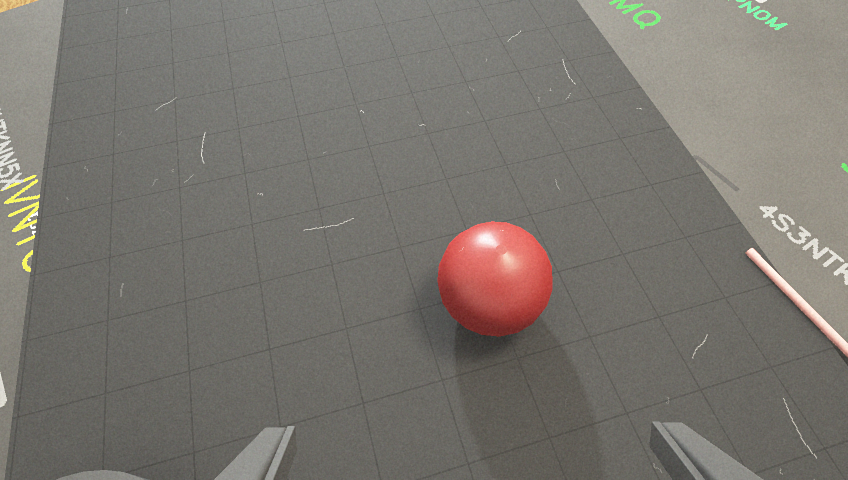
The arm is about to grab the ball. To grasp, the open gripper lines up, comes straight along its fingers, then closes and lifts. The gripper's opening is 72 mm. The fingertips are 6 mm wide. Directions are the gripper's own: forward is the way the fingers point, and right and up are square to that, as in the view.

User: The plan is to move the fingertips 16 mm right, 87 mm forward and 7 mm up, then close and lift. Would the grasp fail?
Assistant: No

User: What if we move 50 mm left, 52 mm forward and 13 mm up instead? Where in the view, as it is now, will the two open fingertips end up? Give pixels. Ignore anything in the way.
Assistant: (166, 293) and (410, 290)

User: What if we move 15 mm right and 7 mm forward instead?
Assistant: (374, 415) and (706, 411)

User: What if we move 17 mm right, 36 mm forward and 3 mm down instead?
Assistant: (391, 367) and (655, 364)
